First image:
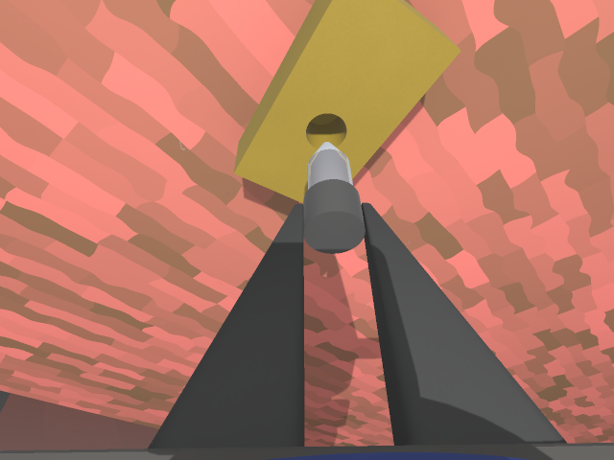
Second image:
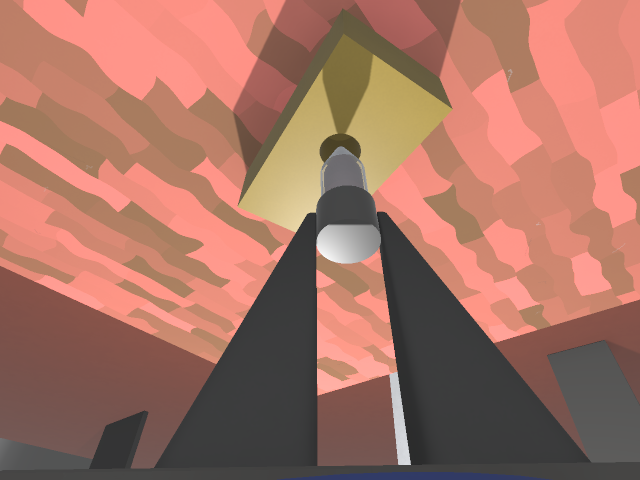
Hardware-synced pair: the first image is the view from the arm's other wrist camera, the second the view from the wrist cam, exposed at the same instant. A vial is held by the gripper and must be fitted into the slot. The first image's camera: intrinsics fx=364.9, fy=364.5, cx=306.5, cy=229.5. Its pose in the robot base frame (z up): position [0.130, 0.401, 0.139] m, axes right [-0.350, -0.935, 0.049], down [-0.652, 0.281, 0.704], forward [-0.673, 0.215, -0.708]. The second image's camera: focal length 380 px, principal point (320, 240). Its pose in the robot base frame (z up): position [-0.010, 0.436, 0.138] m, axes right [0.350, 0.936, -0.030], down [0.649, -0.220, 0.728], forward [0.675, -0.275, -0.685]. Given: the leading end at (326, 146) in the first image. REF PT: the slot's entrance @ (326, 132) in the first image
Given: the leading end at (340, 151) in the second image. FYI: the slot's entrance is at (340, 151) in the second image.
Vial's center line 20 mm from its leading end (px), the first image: (329, 181)
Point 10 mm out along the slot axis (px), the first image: (328, 147)
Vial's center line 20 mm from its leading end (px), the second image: (343, 187)
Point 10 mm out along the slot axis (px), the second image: (340, 168)
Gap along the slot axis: 4.0 mm
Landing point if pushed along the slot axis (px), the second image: (340, 144)
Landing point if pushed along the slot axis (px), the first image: (325, 140)

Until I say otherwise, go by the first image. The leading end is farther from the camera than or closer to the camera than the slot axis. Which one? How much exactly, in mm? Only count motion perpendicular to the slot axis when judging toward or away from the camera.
3.0 mm farther

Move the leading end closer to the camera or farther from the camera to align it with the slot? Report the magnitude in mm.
3.0 mm closer

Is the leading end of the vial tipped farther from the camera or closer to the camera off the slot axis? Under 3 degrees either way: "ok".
ok

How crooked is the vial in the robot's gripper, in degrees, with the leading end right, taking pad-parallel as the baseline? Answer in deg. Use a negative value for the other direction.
0

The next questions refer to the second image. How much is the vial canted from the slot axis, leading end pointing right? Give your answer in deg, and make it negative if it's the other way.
-2

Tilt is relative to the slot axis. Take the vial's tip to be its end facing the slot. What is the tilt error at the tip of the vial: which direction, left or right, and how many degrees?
Left, 2°
